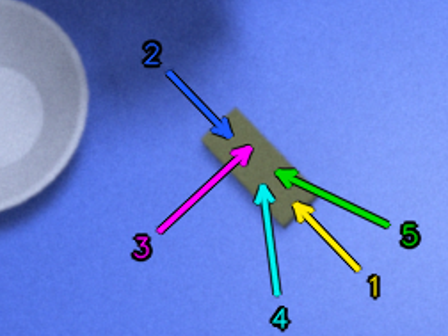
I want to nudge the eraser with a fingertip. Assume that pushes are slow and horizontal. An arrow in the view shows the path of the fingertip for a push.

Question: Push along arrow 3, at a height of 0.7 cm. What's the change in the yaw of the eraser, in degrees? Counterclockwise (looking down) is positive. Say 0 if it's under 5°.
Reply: -40
